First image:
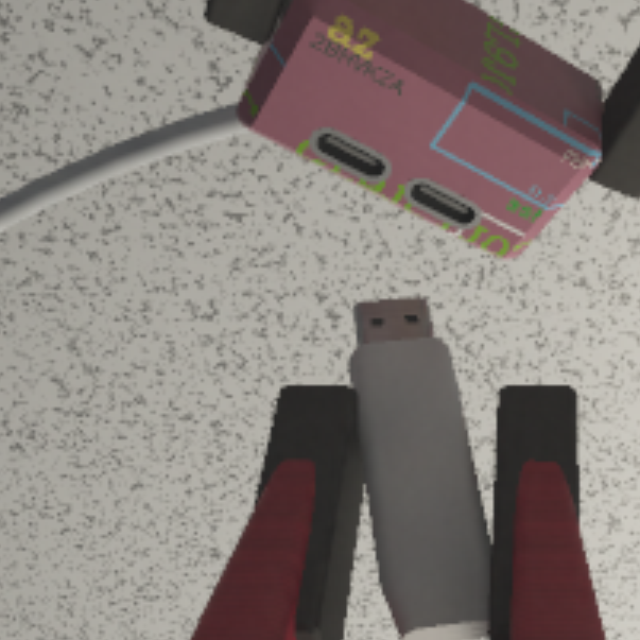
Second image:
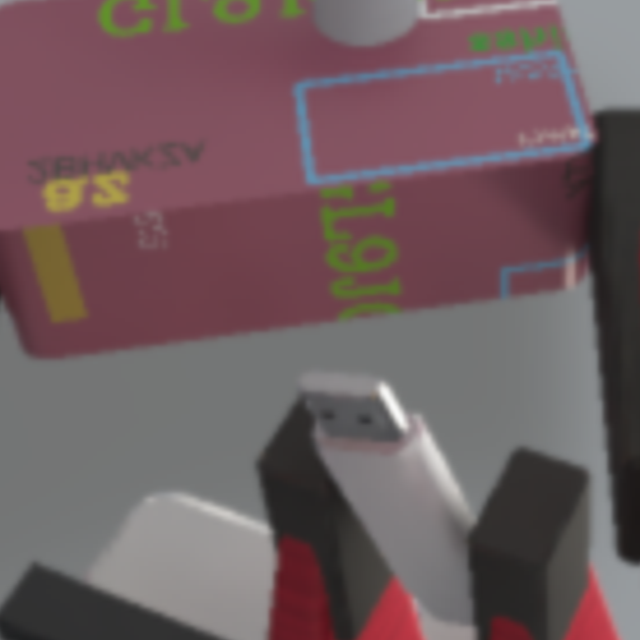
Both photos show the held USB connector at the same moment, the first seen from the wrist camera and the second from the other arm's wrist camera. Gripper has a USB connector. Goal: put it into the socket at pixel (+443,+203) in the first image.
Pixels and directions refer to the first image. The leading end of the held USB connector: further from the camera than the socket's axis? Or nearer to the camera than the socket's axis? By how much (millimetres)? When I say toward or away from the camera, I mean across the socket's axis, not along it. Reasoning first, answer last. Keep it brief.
The first image: tip at (390, 305), socket at (443, 203)
The second image: tip at (338, 383), socket at (379, 163)
Let g be the gap along the axis, d the offset away from the first image's camera, and s the offset to the right in the first image
s ≈ -3.9 mm
In the first image it looks 11.7 mm out along the axis: 0.64 g + 0.77 d + 0.02 s = 11.7
In the second image it looks 18.8 mm out along the axis: 0.69 g - 0.69 d + 0.22 s = 18.8
Solving: g = 23.9 mm, d = -4.6 mm
=> nearer, 4.6 mm
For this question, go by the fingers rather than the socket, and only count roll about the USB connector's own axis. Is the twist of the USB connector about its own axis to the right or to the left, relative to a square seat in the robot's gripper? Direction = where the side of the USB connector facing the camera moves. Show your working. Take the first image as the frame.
Across its tip, its midline runs from (352, 308) to (427, 302)
Square in the fingers, that would run from (352, 311) to (427, 299)
So it's rolled about 7° to the right
=> right
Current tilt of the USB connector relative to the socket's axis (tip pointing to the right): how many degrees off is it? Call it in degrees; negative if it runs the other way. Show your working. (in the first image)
Tip at (390, 305)
30 mm back along its center line: (432, 543)
If it were straight, that would be at (345, 533)
The difference has a component of 87.8 px to the right
At about 10.86 px/mm, that's 87.8 / 10.86 = 8.1 mm
Its rear end leans asin(8.1 / 30) = 16° that way, so its tip points to the left
=> -16
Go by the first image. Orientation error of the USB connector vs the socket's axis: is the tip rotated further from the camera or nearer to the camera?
nearer
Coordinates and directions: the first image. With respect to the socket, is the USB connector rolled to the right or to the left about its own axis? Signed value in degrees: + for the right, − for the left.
-27
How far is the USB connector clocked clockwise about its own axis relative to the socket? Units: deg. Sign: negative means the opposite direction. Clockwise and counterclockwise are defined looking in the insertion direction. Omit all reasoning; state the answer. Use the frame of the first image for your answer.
-27
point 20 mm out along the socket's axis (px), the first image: (424, 315)
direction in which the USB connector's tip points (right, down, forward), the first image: [-0.19, -0.79, 0.58]
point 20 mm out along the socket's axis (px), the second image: (392, 321)
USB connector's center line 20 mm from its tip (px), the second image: (410, 507)
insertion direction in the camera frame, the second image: [-0.03, -0.69, -0.72]
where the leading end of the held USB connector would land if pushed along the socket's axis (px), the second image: (314, 199)
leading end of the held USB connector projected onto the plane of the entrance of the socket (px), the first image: (417, 168)
